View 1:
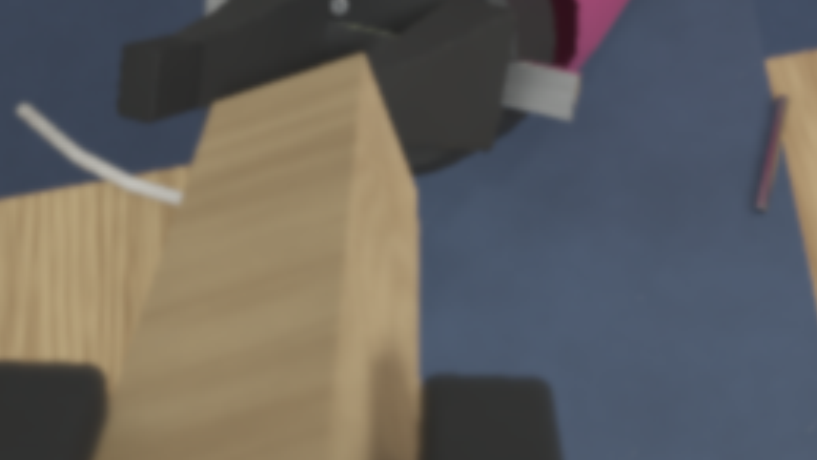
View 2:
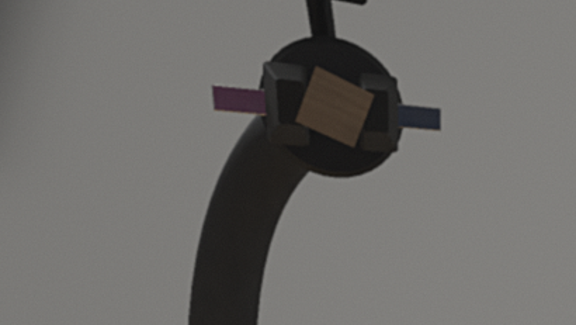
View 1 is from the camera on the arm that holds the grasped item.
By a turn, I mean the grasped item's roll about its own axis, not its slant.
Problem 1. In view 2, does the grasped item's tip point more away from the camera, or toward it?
toward
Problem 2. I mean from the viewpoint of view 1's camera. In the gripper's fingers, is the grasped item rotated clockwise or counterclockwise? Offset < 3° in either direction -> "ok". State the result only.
counterclockwise
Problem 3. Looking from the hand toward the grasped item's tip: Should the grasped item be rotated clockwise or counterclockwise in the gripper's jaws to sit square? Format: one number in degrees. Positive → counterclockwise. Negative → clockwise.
-21
